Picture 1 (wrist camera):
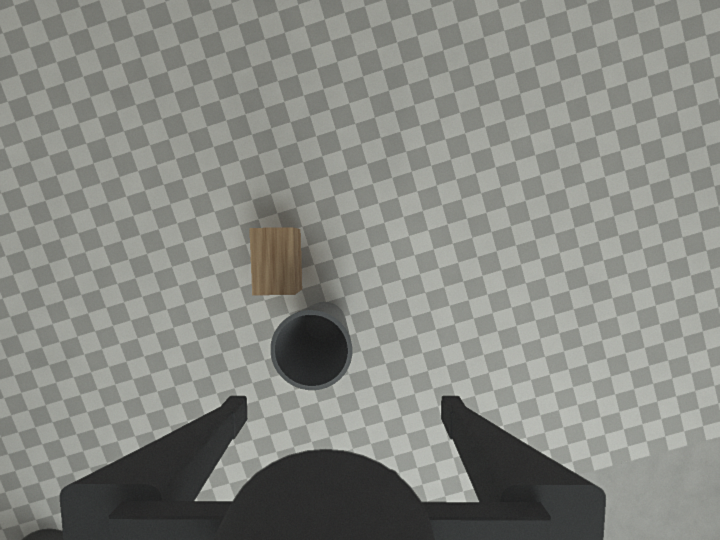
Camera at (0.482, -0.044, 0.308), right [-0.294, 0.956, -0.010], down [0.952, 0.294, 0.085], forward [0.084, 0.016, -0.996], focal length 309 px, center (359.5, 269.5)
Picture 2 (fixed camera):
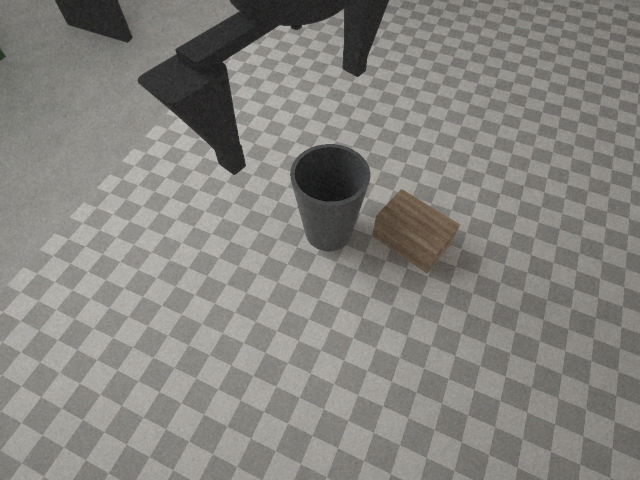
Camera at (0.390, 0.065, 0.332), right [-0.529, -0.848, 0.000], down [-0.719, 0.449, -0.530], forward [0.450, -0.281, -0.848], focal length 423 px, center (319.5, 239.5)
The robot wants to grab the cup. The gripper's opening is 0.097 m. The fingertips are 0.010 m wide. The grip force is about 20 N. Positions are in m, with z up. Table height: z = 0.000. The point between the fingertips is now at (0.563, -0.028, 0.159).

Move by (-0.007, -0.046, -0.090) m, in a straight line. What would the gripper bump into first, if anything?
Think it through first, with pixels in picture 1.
Path of the gripper's tip: (343, 407) to (298, 323)
Height above the table: 0.159 m to 0.069 m
Nothing is in the way.
Answer: Nothing

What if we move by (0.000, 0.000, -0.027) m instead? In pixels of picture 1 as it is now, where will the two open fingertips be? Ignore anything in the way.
(264, 383) and (429, 383)

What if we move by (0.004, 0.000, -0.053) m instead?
(275, 372) and (418, 371)

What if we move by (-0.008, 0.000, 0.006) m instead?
(247, 398) and (449, 398)

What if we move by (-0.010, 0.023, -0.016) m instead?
(303, 388) and (479, 388)
